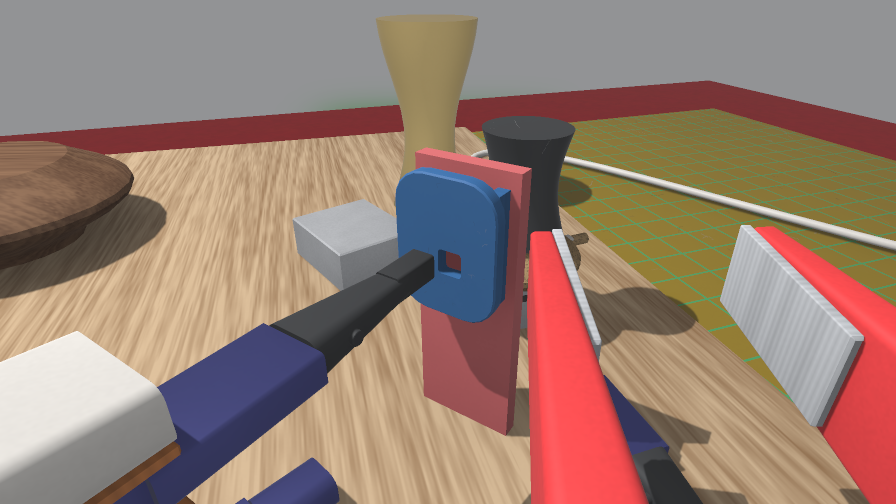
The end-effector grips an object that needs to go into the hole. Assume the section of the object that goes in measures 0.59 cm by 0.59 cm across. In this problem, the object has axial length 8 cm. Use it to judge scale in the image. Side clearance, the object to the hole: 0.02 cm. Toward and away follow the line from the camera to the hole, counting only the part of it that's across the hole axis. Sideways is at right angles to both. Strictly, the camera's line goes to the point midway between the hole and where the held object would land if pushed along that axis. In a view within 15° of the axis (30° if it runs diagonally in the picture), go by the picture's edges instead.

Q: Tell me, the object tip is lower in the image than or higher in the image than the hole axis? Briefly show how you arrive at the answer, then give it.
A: Tip at (423, 263), hole at (449, 264)
Gap along the axis ≈ 6.7 mm
Pushed straight in, it lands at (441, 251)
Its miss has a component of 15.1 px toward the top of the picture
Scale that way ≈ 4.46 px/mm
Offset = 15.1 / 4.46 = 3.4 mm
Answer: Higher
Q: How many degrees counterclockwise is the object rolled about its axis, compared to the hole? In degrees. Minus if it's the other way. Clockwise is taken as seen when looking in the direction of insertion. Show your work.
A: Across its tip, its midline runs from (423, 251) to (424, 275)
Matched to the hole, that would run from (423, 251) to (424, 275)
So it's rolled about 0°
Answer: 0
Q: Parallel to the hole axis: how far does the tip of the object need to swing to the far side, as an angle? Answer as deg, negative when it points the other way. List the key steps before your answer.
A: Tip at (423, 263)
50 mm back along its center line: (219, 404)
If it were straight, that would be at (219, 404)
The difference has a component of 0.0 px to the near side
At about 2.59 px/mm, that's 0.0 / 2.59 = 0.0 mm
Its rear end leans asin(0.0 / 50) = 0° that way
Answer: 0
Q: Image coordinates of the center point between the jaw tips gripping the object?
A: (147, 444)
